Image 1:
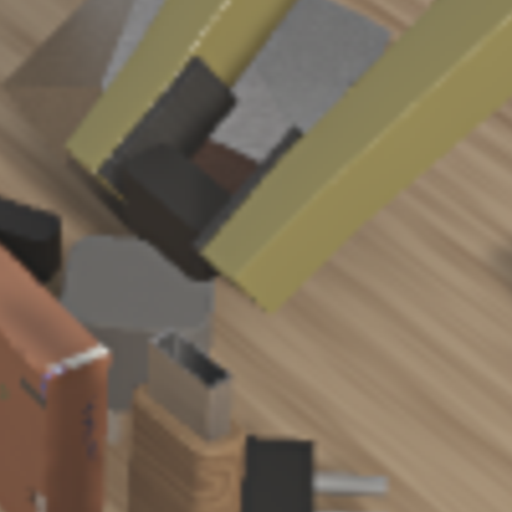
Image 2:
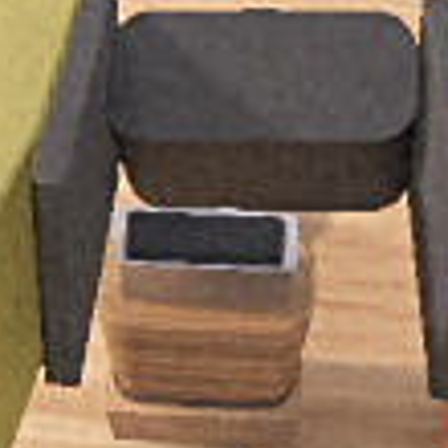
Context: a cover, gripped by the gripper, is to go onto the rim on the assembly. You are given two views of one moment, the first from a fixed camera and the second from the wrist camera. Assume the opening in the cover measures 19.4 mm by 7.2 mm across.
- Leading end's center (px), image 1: (180, 238)
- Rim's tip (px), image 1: (191, 358)
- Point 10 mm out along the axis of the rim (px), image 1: (193, 317)
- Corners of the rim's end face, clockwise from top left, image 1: (147, 340), (171, 327), (236, 377), (211, 390)
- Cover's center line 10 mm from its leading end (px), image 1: (182, 199)
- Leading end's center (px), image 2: (269, 150)
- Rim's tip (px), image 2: (205, 238)
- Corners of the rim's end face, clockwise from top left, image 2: (116, 205), (298, 214), (296, 272), (111, 263)
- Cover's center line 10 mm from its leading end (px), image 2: (262, 93)
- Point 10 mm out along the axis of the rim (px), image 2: (205, 205)
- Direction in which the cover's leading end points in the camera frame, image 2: [0.07, 0.45, 0.89]
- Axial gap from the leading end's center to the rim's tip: 25.1 mm
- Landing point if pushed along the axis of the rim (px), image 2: (258, 244)
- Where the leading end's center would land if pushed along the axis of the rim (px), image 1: (174, 343)

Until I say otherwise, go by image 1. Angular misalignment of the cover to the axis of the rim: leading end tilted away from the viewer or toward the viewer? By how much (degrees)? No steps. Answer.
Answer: Away, 6.8°

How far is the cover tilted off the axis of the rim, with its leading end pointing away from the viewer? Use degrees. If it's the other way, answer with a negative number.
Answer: 6.8

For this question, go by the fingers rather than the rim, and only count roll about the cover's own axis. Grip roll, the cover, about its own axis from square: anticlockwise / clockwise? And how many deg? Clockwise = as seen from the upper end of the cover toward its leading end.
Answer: Clockwise, 0.1°

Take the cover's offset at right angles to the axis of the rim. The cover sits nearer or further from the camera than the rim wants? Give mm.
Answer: Further, 4.1 mm.

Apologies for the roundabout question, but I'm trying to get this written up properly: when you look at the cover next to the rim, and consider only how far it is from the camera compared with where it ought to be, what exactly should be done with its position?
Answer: Move it closer to the camera
